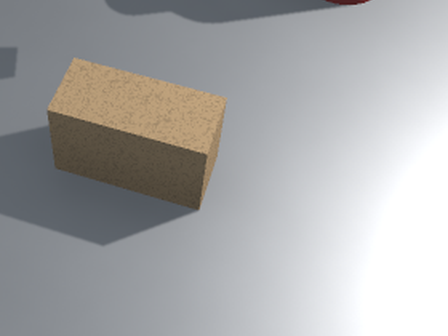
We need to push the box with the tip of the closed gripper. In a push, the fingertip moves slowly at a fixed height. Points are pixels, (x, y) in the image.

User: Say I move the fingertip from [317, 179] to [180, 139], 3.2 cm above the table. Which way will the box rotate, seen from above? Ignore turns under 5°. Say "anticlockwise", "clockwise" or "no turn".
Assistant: no turn
